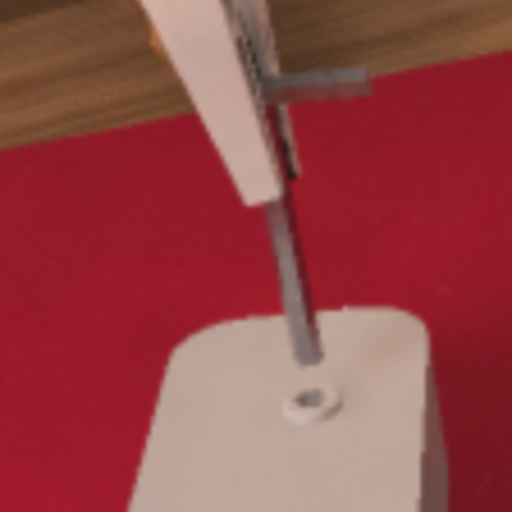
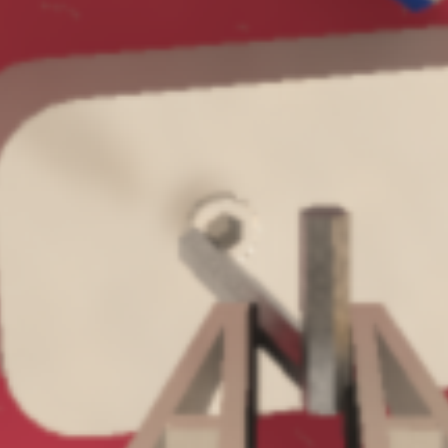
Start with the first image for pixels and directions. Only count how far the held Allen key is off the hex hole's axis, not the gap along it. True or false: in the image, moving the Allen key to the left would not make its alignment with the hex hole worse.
True
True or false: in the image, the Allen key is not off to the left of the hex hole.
True
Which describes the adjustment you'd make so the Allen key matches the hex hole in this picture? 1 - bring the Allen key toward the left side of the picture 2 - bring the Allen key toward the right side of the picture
1
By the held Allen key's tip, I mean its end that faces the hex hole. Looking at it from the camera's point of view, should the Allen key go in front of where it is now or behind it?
front
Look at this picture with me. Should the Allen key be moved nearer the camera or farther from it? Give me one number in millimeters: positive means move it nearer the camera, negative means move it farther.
+5.1 mm
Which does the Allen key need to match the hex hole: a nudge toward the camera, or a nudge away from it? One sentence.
It needs a nudge toward the camera.
